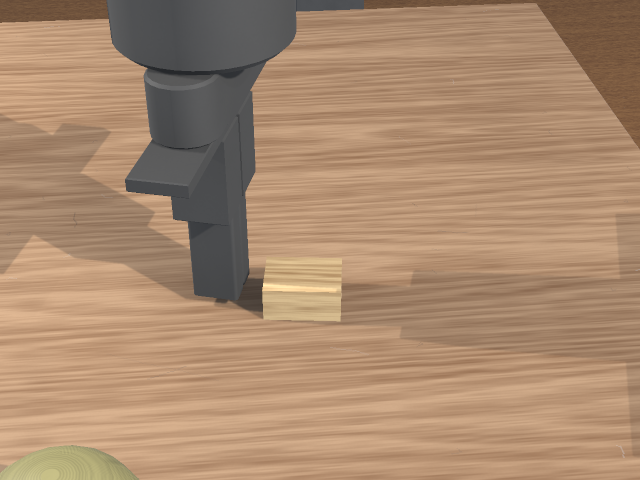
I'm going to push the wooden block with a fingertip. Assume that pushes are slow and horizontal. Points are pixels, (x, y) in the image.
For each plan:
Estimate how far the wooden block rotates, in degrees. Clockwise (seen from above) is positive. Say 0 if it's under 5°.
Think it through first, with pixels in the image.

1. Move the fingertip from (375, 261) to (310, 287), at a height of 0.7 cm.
Center of mass: (303, 288)
The line of the push goes through the center of mass.
That leaves almost no lever to turn it.
Answer: 0
